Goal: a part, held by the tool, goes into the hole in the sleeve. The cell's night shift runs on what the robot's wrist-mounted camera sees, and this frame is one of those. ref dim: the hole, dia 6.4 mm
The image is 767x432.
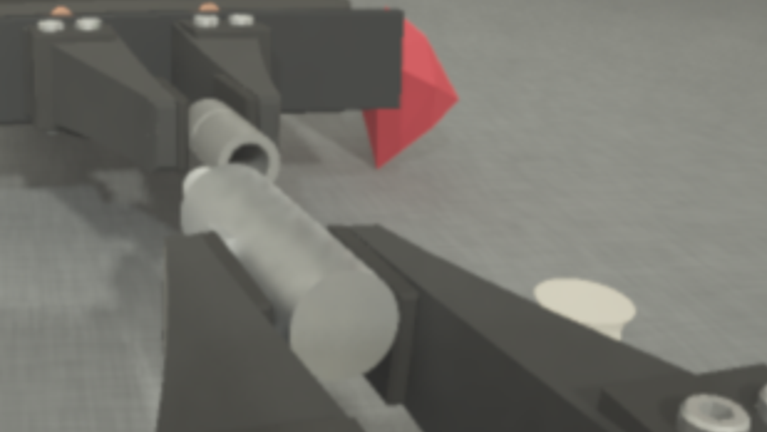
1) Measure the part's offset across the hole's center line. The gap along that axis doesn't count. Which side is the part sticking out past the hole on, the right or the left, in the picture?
left

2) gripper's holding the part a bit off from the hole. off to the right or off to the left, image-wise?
to the left

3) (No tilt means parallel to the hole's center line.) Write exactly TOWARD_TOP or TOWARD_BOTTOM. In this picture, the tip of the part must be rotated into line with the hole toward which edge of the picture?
TOWARD_TOP

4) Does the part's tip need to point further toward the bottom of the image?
No

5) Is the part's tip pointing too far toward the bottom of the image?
Yes

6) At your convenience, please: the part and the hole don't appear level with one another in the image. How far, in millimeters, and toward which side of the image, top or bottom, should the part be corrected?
Toward the top, 3 mm

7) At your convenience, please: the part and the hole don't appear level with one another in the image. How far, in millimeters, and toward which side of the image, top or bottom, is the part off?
Toward the bottom, 3 mm
